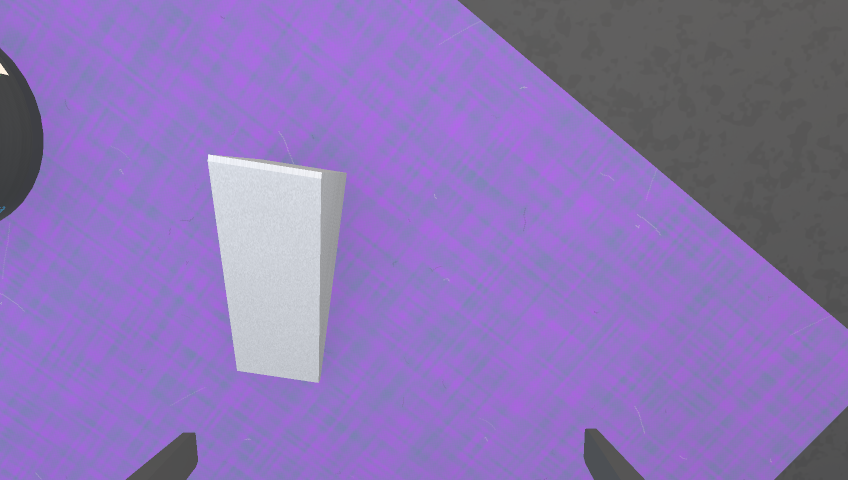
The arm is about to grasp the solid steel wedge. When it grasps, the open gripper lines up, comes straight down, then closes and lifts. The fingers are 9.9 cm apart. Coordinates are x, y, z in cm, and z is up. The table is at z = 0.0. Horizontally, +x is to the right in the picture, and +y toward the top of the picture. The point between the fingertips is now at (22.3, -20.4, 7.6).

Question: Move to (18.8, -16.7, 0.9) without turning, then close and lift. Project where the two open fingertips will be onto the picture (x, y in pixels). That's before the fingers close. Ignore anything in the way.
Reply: (190, 256) and (440, 253)

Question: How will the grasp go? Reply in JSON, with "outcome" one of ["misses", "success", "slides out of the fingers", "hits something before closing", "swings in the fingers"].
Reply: {"outcome": "success"}
